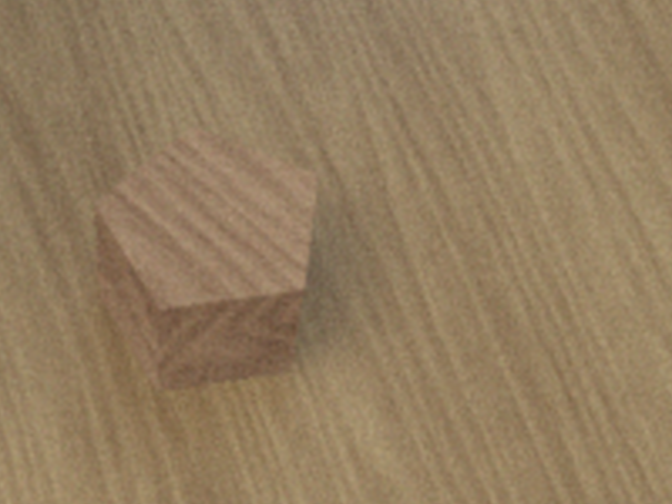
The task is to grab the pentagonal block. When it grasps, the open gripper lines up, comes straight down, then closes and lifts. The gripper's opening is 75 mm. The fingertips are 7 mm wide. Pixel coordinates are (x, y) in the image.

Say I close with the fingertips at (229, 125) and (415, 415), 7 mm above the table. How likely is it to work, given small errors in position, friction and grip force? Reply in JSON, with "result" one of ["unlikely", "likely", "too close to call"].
{"result": "unlikely"}
